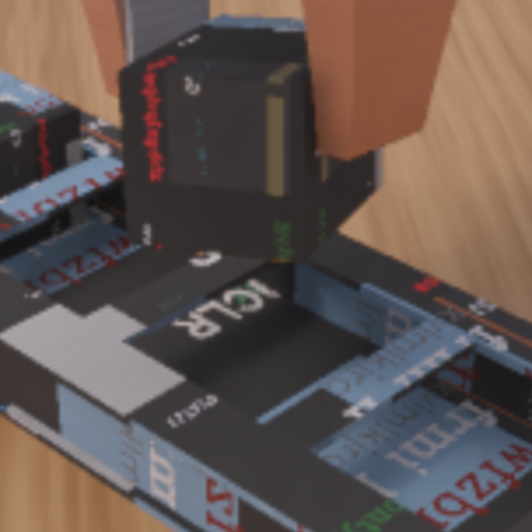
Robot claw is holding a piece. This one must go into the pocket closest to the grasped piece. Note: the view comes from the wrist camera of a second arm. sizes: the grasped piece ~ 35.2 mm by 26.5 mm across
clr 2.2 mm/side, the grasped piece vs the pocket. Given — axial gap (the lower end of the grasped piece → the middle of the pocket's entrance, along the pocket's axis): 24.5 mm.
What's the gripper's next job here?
Tilt the piece's back end 2° right and 11° toward the camera, pivoting on its lower end. Twist it 22° clockwise, as seen from its back end. Shift the piece 3.0 mm right and 6.7 mm away from the camera. Then push it straight in.
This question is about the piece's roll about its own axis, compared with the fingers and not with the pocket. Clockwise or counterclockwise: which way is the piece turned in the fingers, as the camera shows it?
counterclockwise
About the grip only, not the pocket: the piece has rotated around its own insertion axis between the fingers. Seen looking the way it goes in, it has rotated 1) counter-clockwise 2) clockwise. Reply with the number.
1
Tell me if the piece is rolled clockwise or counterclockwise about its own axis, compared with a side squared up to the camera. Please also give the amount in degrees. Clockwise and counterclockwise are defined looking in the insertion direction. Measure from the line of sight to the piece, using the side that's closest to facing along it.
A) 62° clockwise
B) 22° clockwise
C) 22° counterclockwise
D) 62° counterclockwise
B
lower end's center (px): [260, 215]
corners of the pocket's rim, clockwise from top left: [121, 340], [289, 249], [429, 318], [262, 423]
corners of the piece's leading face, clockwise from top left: [133, 244], [225, 174], [378, 189], [301, 264]
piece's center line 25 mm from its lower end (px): [257, 44]
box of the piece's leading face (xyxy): [133, 174, 378, 264]
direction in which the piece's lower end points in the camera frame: [0.04, 0.88, 0.47]
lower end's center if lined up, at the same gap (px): [281, 194]
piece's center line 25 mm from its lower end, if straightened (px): [264, 55]
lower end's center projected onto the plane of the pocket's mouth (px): [257, 352]
